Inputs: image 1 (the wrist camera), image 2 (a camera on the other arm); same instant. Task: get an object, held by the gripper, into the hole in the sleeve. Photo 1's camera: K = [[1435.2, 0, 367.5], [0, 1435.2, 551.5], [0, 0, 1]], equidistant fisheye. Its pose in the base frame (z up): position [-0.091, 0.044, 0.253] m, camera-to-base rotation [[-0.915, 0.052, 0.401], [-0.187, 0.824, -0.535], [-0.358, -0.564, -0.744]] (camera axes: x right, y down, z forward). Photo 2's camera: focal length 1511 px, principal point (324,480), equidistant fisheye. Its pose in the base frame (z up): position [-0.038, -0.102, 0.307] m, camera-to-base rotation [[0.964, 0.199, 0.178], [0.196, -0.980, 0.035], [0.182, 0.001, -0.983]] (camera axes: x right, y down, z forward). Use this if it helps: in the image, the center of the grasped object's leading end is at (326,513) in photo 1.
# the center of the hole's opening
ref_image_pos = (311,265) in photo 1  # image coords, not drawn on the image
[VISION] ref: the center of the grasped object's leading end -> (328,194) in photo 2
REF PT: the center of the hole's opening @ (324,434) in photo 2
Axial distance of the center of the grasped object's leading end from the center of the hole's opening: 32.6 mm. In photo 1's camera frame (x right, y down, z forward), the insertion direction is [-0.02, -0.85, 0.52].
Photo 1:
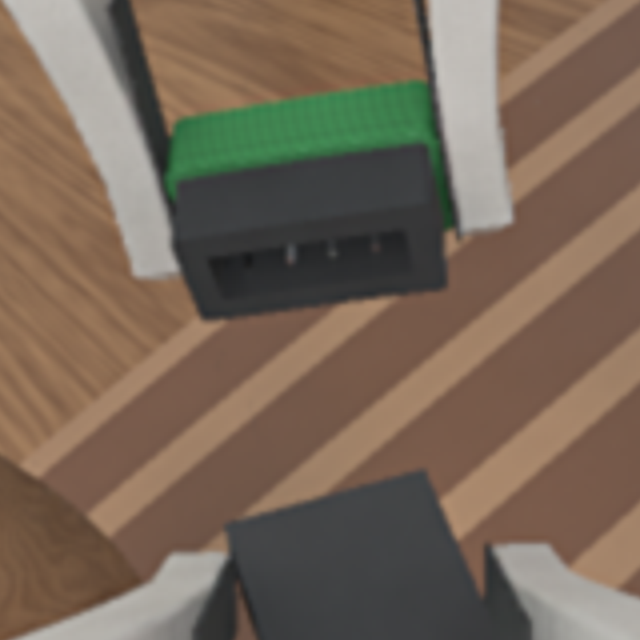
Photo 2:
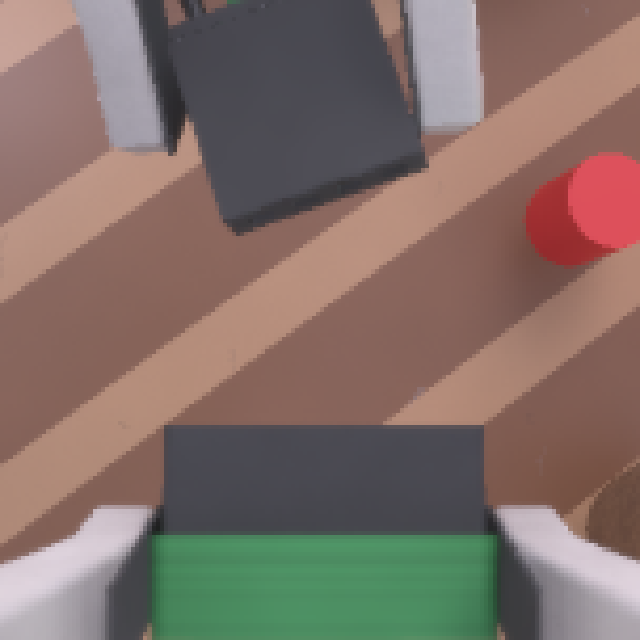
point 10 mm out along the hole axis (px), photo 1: (310,320)
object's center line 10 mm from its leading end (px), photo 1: (349,574)
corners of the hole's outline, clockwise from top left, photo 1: (206,258), (405,229), (415,273), (222,300)
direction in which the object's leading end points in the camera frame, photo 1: [-0.31, -0.78, 0.54]
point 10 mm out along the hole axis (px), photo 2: (324,350)
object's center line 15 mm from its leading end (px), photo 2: (293,90)
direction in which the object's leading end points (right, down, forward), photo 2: [0.30, 0.95, -0.10]
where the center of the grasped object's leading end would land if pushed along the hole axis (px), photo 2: (328,447)
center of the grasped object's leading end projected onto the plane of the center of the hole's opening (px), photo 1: (326,323)
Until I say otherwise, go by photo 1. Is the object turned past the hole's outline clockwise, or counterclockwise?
clockwise
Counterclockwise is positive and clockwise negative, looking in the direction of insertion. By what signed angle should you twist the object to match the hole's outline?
+10°
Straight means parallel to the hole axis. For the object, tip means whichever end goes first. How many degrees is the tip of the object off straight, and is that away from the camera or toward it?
3°, away from the camera
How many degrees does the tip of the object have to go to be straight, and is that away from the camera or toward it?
3°, toward the camera
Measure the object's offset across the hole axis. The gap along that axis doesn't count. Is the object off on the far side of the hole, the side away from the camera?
Yes
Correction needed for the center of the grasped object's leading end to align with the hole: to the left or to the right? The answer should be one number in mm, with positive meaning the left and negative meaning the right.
2.1
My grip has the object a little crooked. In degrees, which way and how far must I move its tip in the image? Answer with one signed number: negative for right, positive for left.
-17°
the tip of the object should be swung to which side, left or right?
right
